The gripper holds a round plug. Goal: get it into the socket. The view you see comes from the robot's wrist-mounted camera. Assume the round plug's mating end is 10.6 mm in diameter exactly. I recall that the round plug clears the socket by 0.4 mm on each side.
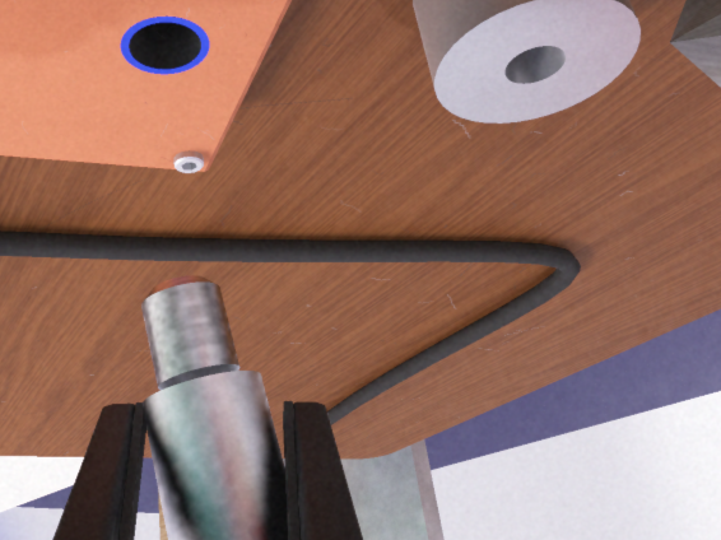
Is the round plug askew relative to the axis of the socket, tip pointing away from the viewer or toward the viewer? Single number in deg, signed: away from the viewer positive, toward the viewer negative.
-5
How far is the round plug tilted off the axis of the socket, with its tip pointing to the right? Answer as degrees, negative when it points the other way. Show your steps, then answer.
Tip at (178, 286)
30 mm back along its center line: (232, 523)
If it were straight, that would be at (191, 528)
The difference has a component of 41.2 px to the right
At about 8.66 px/mm, that's 41.2 / 8.66 = 4.8 mm
Its tail end leans asin(4.8 / 30) = 9° that way, so its tip points to the left
=> -9
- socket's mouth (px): (165, 46)
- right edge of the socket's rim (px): (201, 45)
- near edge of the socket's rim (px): (164, 22)
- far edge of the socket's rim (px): (166, 69)
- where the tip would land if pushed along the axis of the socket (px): (165, 46)
